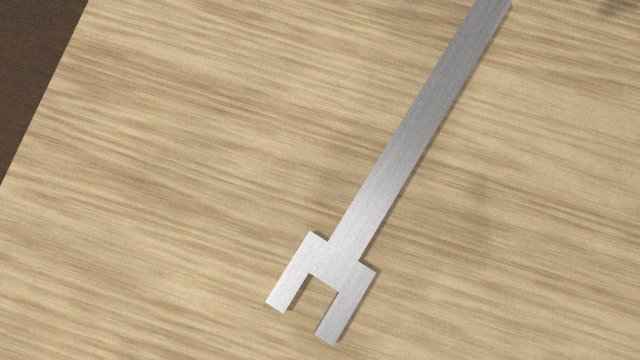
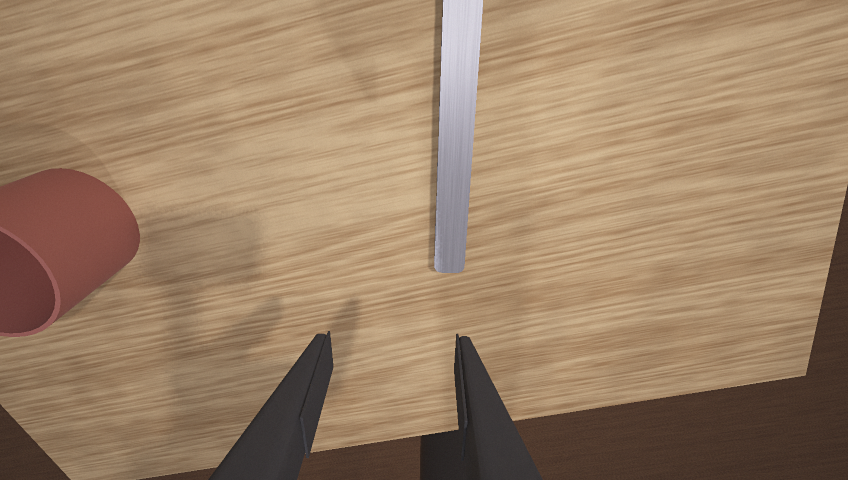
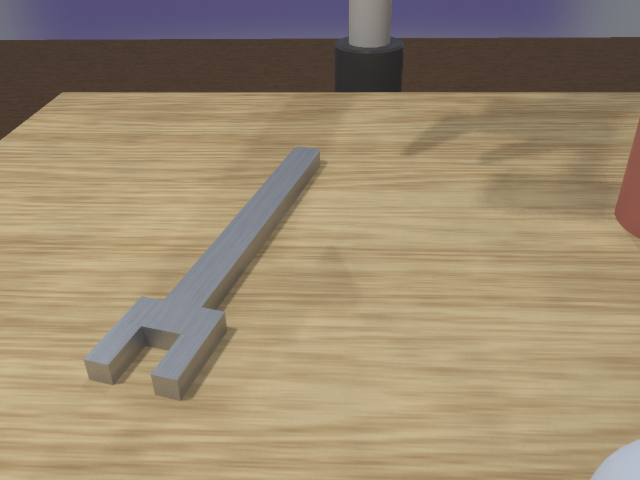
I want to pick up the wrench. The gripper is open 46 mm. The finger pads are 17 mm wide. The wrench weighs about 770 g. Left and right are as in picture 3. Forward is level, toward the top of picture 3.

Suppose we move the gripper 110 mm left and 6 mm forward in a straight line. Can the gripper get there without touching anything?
Yes
